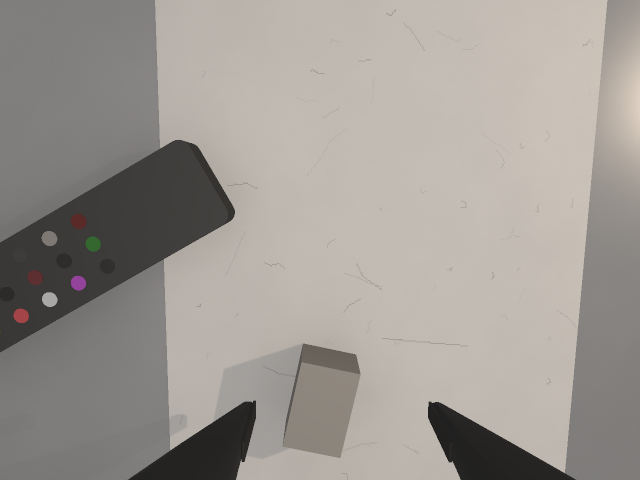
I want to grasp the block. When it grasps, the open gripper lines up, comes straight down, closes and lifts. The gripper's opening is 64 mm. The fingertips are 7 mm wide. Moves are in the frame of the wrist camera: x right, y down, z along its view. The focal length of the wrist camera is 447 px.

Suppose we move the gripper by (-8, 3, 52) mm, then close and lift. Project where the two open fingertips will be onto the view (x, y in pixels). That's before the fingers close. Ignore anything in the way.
(255, 375) and (386, 375)

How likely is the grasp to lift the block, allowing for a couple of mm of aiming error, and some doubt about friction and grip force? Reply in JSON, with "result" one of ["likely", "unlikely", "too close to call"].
{"result": "likely"}
